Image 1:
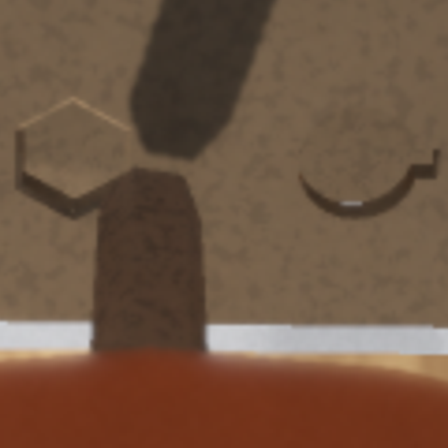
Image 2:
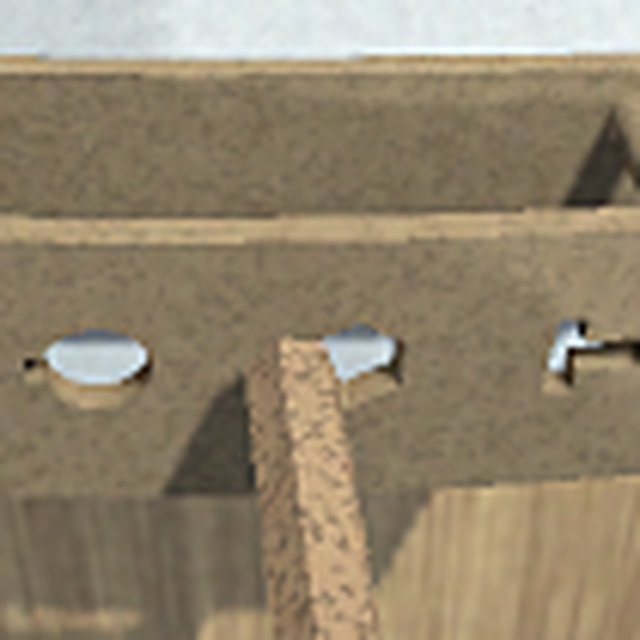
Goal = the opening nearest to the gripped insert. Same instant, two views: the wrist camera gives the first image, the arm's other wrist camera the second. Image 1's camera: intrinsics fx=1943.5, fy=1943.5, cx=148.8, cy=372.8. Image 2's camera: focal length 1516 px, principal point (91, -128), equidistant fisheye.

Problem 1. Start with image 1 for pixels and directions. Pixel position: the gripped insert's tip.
(150, 211)
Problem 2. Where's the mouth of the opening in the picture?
(73, 159)
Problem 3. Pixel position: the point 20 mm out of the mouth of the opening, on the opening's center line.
(62, 275)
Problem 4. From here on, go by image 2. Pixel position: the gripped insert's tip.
(290, 369)
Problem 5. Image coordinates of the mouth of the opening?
(353, 367)
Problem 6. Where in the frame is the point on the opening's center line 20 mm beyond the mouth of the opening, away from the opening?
(387, 548)
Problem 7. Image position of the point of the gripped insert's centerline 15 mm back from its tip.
(310, 507)
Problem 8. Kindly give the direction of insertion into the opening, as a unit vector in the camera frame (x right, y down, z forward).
[0.01, -0.42, 0.91]
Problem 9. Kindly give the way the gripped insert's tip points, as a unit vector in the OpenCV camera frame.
[0.01, -0.42, 0.91]
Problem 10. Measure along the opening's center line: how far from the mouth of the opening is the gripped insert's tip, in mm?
3 mm
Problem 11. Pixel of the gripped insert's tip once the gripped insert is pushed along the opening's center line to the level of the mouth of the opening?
(287, 344)
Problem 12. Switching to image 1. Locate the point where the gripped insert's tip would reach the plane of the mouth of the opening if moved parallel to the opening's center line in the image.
(150, 195)
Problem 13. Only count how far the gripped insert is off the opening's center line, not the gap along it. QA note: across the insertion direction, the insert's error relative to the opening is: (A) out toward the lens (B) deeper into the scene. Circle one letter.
B
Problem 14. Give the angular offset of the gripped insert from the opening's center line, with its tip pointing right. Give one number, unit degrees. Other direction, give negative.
0
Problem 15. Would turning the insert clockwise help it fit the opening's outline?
Yes.
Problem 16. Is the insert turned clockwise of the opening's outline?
No.
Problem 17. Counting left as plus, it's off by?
-6 mm
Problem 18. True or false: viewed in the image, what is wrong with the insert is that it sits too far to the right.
True
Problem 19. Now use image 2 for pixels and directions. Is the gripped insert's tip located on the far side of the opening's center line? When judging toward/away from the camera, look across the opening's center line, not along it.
no
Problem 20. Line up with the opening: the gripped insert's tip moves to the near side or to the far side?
far side
